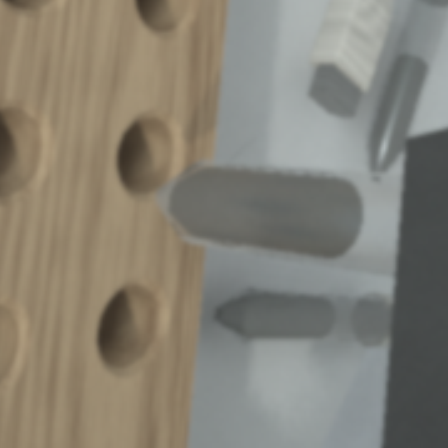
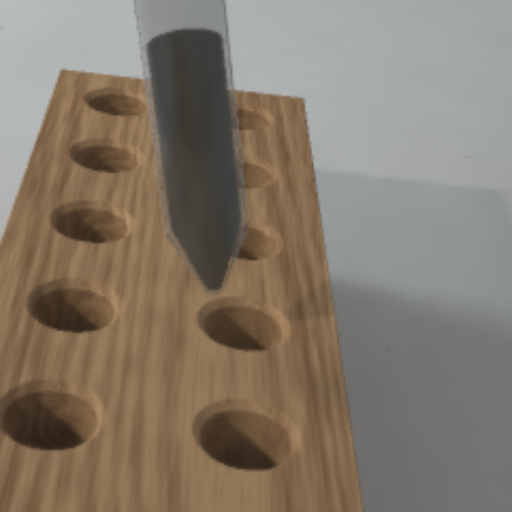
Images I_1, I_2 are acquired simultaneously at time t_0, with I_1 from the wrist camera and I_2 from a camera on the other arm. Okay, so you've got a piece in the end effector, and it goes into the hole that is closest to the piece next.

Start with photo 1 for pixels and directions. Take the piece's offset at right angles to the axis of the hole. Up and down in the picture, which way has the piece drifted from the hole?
Down

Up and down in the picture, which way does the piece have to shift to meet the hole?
Up

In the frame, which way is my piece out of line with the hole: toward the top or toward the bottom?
bottom

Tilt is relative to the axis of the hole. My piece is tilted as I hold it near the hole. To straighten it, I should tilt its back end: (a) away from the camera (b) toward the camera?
a

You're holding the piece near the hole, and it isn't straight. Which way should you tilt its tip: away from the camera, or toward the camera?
toward

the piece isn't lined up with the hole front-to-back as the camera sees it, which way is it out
forward, toward the camera

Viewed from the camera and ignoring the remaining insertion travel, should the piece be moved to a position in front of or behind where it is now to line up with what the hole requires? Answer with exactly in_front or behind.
behind
